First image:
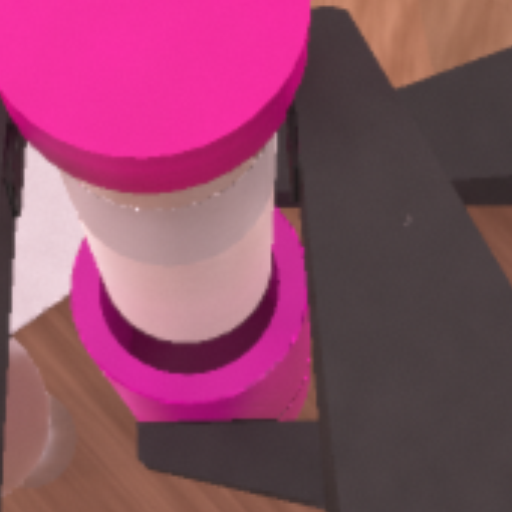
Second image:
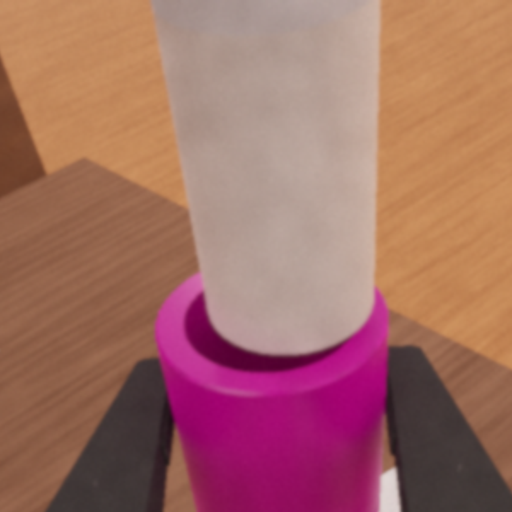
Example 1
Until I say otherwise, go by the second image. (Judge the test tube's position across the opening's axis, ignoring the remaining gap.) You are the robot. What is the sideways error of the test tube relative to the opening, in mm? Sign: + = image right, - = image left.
+3.1 mm

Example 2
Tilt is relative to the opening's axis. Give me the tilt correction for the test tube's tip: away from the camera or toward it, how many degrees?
Toward the camera, 2.5°

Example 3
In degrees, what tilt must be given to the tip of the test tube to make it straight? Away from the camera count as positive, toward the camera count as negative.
-2.5°

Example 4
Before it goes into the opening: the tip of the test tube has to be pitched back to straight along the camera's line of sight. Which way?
Toward the lens
